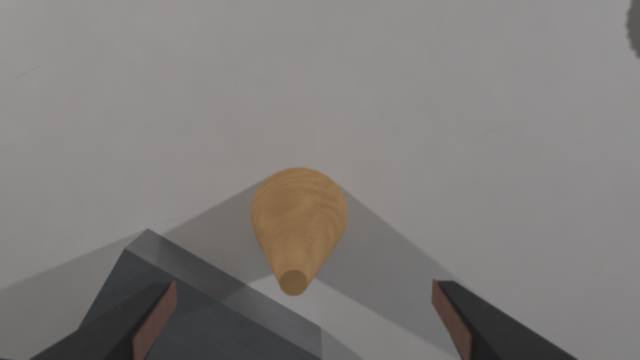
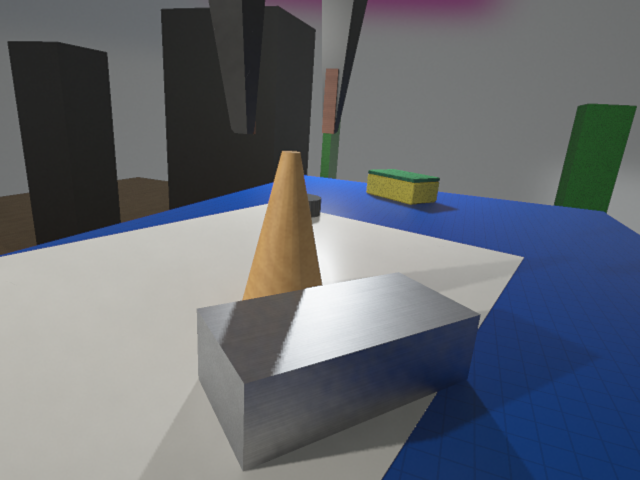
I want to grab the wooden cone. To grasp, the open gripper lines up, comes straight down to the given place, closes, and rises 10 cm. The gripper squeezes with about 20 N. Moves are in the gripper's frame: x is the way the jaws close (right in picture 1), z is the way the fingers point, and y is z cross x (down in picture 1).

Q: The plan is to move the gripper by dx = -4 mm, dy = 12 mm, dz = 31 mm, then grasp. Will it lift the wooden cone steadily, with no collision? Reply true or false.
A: false

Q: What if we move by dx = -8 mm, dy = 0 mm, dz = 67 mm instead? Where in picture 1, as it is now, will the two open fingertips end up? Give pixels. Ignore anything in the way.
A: (197, 233) and (379, 232)

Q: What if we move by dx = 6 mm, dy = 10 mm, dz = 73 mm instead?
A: (229, 250) and (405, 249)
